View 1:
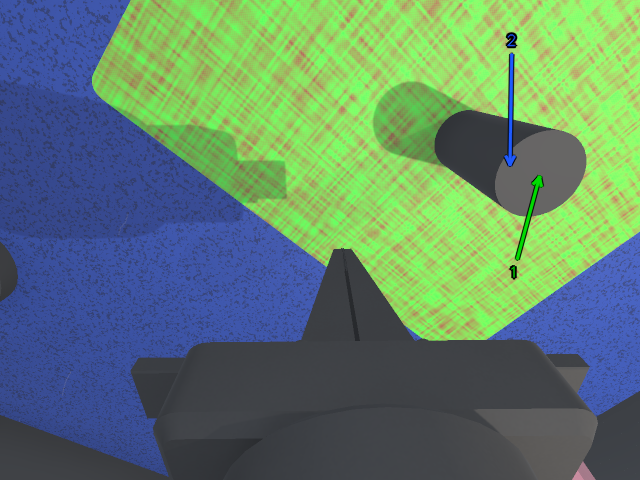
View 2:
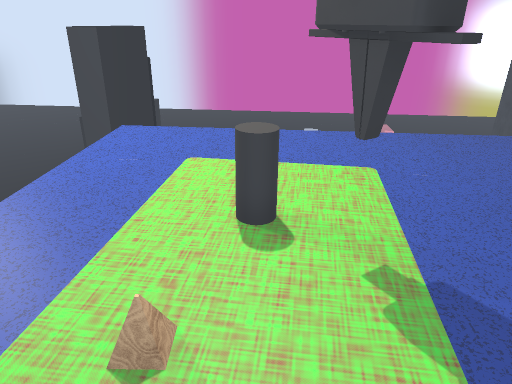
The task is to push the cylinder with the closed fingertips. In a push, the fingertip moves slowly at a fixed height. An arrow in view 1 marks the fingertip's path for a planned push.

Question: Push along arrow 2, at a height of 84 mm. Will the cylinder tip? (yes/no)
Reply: yes

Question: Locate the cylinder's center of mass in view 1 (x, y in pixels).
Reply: (493, 154)
